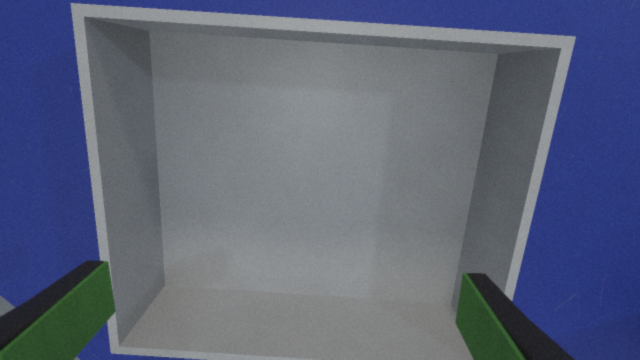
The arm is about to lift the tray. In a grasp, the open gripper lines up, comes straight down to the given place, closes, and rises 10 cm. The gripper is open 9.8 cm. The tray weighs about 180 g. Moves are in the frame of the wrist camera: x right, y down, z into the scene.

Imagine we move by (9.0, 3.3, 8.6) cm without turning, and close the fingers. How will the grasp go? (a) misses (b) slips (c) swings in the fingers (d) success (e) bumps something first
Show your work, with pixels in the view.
Open fingertips: (380, 303) and (572, 310)
Their height above the table: 2.2 cm
Way in: clear.
The fingers overlap it by 3.0 cm from their tips.
Width at the pads: 0.4 cm
Once gripped, the pads press on it head-on.
Weight: about 180 g
Center of mass: (314, 189), 10.1 cm horizontally from the middle of where it's gripped
The pads can hold that.
Answer: d
